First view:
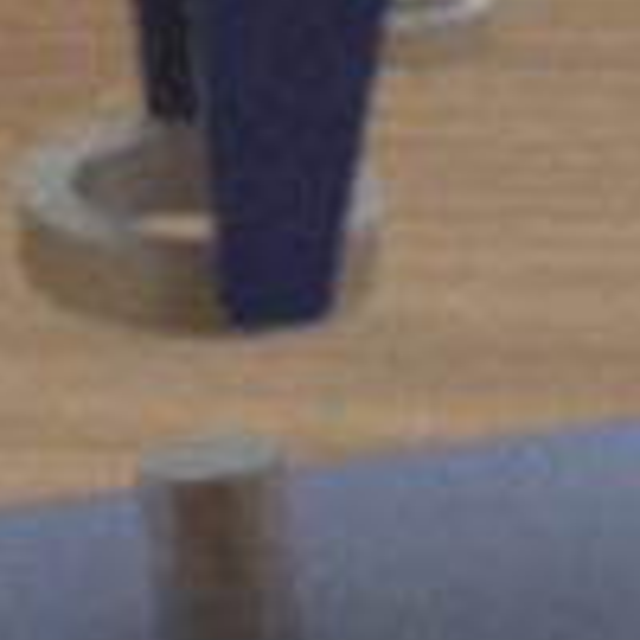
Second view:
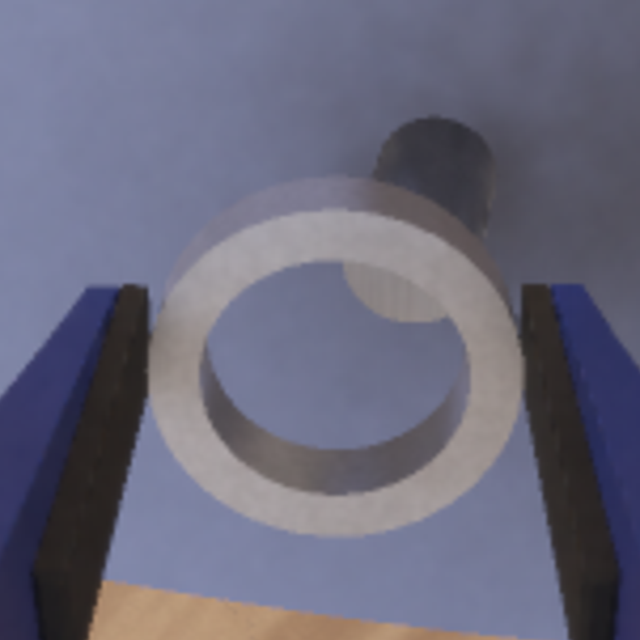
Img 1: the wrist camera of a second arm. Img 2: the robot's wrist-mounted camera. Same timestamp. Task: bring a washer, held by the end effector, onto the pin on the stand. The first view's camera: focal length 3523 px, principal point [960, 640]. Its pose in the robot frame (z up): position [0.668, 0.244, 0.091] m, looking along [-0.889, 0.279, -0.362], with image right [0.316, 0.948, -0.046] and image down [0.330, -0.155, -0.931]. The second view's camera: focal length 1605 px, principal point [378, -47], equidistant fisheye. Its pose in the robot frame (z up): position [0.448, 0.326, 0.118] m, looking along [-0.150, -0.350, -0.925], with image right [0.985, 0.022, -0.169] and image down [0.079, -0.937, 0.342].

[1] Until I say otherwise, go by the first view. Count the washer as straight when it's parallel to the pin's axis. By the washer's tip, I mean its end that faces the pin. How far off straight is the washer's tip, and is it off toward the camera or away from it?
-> 9°, away from the camera
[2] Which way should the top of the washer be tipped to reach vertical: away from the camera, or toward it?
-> away
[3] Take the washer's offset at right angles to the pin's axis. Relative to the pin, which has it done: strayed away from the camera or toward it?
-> away
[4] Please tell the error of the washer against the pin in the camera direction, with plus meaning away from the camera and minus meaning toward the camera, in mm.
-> +3.2 mm
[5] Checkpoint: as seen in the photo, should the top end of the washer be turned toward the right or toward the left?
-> left
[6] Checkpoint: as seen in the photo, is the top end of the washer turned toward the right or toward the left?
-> right
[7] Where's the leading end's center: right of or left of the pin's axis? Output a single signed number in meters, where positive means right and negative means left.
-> 0.0010
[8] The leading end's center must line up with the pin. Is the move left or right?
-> left
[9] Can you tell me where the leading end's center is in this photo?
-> [200, 267]
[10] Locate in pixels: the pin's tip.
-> [209, 455]
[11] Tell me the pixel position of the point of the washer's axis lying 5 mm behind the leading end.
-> [201, 199]
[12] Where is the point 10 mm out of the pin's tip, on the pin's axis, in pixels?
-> [190, 313]
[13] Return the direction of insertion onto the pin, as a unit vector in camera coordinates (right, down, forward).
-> [0.05, 0.93, 0.36]
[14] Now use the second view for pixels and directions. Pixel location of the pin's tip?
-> [408, 267]
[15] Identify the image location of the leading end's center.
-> [336, 340]
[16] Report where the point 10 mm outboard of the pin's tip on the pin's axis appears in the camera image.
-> [386, 342]
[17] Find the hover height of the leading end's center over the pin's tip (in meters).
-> 0.0123 m
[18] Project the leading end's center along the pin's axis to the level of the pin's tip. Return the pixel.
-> [368, 248]
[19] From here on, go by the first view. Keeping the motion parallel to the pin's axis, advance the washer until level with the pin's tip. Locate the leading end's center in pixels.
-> [222, 440]
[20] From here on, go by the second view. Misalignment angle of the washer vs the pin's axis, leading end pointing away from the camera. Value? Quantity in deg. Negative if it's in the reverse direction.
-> 9
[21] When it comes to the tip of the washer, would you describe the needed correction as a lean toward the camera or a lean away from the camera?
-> Toward
